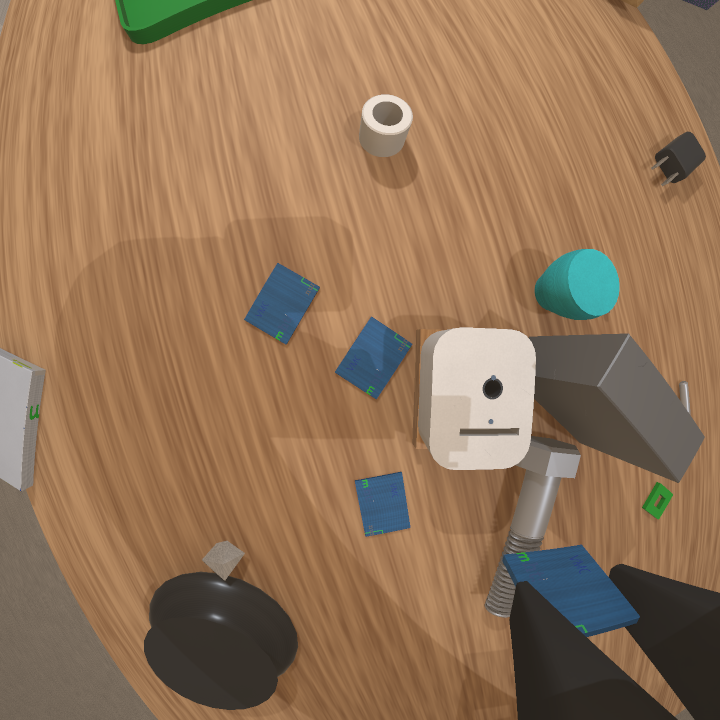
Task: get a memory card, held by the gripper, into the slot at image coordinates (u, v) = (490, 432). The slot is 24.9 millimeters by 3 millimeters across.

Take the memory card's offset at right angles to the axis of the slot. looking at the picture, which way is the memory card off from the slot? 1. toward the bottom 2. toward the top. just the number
1
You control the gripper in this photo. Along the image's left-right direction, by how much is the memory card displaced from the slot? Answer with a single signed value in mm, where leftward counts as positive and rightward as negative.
+1 mm
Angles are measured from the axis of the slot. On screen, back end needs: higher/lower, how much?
Higher, 7.1°
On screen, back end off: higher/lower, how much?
Lower, 7.1°
